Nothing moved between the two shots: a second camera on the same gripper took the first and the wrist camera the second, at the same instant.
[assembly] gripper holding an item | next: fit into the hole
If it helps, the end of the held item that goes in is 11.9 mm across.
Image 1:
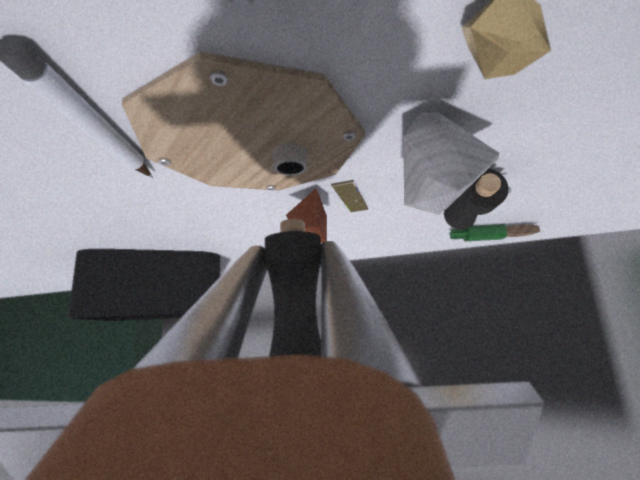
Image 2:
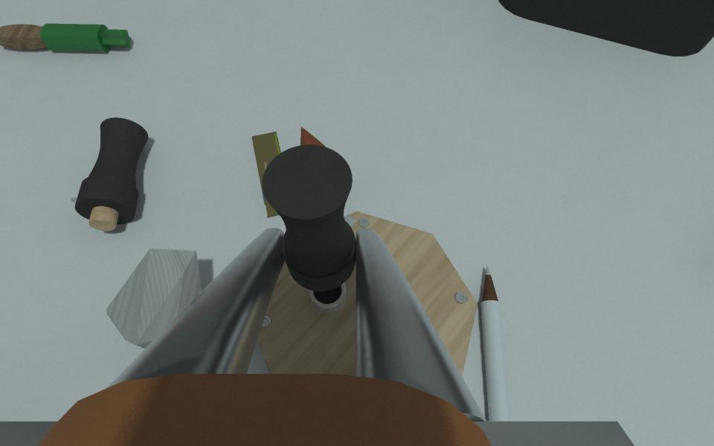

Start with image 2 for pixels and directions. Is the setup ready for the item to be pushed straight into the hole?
Yes. It's lined up and straight, so guide it straight in.
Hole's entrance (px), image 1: (290, 168)
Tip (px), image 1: (292, 222)
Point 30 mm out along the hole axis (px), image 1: (292, 225)
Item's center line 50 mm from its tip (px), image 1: (296, 330)
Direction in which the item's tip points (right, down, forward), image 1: [-0.05, -0.97, 0.24]
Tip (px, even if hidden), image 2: (323, 266)
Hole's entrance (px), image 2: (327, 289)
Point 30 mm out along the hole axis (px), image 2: (322, 265)
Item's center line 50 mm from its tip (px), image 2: (311, 201)
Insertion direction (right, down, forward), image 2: [0.00, 0.47, 0.88]
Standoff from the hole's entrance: 28.5 mm
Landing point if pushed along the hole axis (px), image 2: (327, 290)
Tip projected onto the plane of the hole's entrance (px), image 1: (290, 168)
